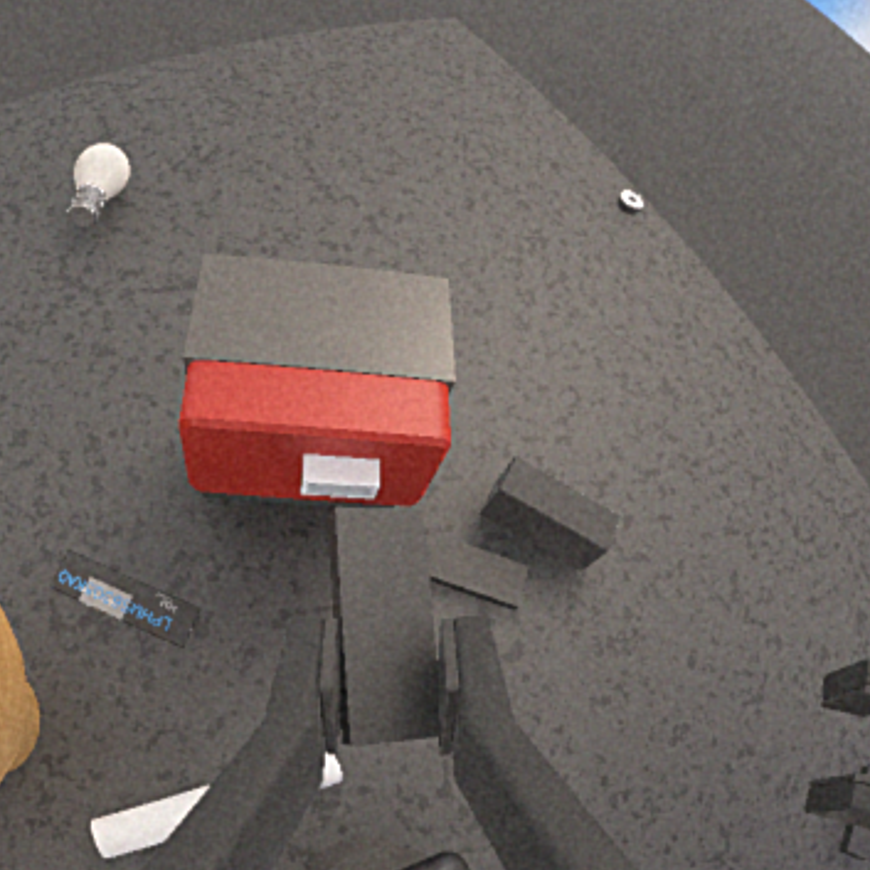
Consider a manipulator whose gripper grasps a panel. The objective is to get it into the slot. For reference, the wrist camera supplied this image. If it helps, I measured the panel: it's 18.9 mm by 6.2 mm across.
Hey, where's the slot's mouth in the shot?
(339, 490)

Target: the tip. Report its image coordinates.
(375, 511)

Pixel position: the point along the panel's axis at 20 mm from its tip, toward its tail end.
(382, 608)

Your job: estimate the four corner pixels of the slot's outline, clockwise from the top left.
(307, 483), (373, 487), (369, 497), (305, 492)

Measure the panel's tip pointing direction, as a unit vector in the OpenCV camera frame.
[-0.08, -0.95, 0.32]

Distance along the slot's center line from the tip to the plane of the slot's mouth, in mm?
31 mm

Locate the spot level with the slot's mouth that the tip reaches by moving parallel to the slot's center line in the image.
(375, 386)

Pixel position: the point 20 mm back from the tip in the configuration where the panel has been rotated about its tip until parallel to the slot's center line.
(375, 605)

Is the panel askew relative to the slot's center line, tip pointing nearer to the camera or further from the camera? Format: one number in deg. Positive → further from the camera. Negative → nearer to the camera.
-7.5

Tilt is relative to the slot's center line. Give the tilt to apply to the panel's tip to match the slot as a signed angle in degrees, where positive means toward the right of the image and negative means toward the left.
+4.4°

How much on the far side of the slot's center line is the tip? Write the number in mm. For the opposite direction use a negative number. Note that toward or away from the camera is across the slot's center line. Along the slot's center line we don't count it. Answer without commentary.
-57

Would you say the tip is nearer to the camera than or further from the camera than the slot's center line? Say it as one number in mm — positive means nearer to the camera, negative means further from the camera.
57

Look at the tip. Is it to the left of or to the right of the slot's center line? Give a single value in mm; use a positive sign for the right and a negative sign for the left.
9

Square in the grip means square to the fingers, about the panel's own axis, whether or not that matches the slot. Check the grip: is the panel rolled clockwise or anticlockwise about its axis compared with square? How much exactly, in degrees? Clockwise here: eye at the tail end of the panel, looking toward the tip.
19.9° clockwise
